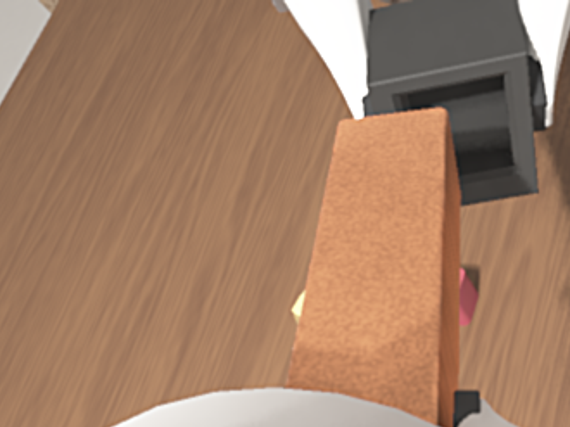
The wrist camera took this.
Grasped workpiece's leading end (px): [402, 164]
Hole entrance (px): [460, 136]
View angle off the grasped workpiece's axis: 34°
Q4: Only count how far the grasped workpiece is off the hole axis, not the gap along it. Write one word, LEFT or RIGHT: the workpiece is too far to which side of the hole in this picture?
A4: LEFT
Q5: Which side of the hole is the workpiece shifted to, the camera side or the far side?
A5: The camera side, 7 mm.
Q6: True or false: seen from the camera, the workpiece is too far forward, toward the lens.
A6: True
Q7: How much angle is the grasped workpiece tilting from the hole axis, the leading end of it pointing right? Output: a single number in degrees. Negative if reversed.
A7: 3
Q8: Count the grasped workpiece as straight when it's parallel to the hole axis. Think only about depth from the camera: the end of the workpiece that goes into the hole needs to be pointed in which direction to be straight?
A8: Toward the camera
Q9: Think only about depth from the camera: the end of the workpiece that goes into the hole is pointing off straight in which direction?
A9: Away from the camera
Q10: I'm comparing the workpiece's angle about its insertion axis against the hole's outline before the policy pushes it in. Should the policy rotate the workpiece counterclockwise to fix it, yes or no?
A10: Yes.
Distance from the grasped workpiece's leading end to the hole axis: 19 mm
